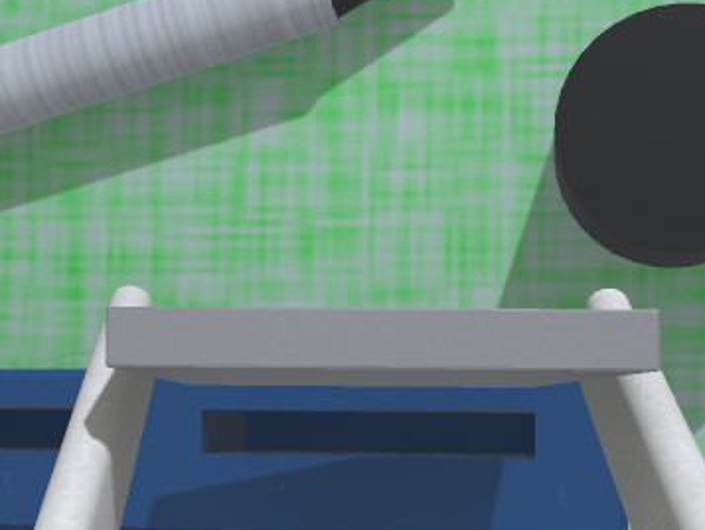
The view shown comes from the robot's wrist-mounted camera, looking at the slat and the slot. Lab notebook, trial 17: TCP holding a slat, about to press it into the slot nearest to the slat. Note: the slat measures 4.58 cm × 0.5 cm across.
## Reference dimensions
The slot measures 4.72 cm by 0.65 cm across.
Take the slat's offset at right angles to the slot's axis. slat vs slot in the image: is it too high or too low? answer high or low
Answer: high
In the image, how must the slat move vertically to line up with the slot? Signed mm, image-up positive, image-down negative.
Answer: -8.9 mm
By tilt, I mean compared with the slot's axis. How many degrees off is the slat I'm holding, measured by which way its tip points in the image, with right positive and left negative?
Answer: -8°
